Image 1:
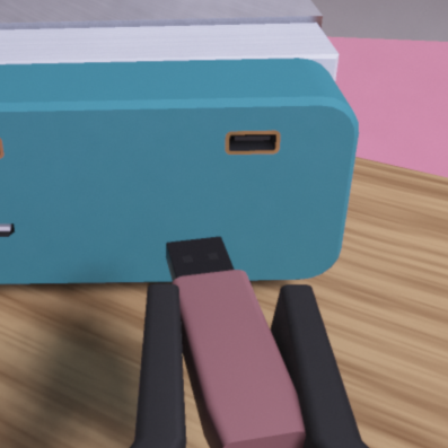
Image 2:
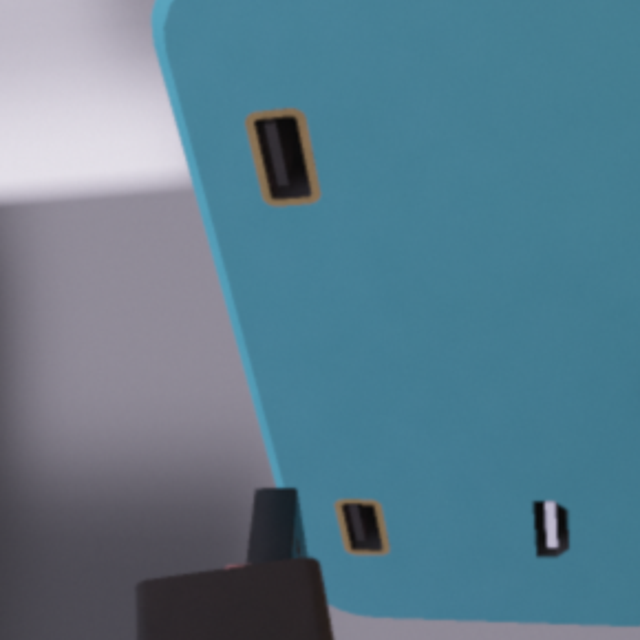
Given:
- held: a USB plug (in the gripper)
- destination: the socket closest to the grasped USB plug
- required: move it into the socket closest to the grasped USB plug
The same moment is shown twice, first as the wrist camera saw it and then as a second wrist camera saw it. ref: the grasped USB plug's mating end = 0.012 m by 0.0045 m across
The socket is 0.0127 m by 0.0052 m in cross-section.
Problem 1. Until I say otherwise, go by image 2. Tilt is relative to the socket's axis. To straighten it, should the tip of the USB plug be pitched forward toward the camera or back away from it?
The tip should be pitched forward toward the camera.
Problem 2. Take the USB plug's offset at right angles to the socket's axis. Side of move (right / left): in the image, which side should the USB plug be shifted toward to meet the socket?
Left
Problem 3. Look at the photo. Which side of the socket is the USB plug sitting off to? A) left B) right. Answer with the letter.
B
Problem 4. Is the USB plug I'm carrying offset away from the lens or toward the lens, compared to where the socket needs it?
It's offset away from the lens.
